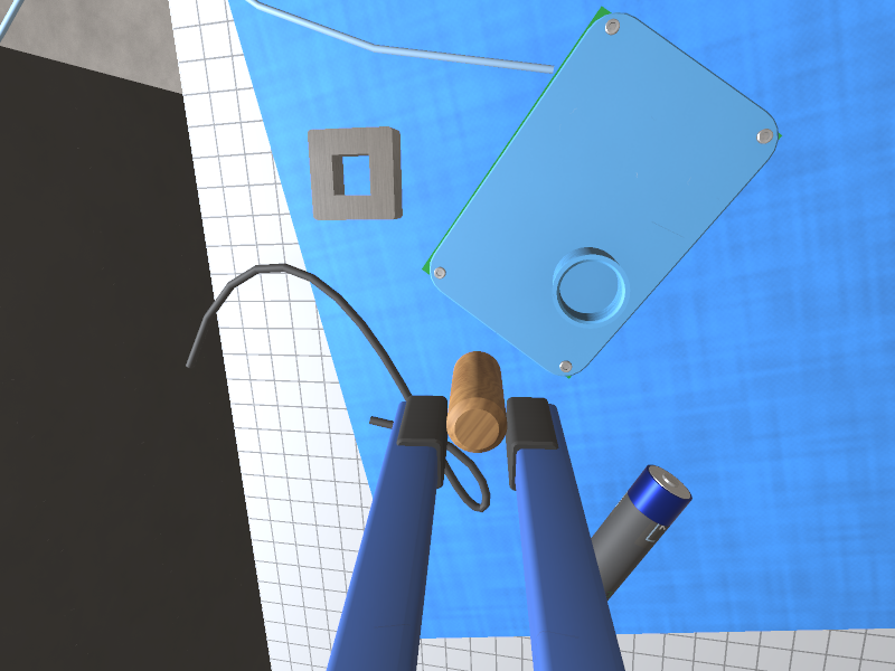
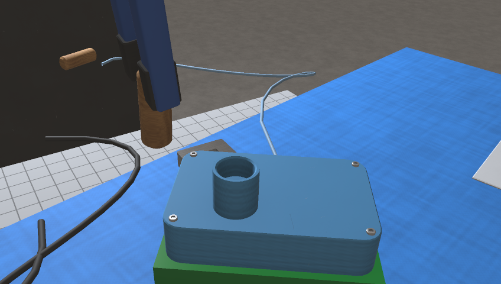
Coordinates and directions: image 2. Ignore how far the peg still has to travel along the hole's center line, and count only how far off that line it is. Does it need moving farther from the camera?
No.

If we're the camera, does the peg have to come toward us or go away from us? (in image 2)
toward us

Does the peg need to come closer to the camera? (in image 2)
Yes.

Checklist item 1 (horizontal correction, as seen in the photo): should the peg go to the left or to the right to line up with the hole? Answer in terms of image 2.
Right

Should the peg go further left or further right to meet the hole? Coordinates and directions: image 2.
right

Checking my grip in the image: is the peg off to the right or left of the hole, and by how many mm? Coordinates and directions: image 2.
Left, 35.3 mm

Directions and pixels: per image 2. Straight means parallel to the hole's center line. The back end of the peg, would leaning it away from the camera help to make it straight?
Yes

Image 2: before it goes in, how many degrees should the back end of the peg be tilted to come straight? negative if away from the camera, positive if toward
-8.1°

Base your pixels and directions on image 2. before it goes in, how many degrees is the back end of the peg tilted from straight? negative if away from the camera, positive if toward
+8.1°

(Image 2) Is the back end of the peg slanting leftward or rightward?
It slants rightward.
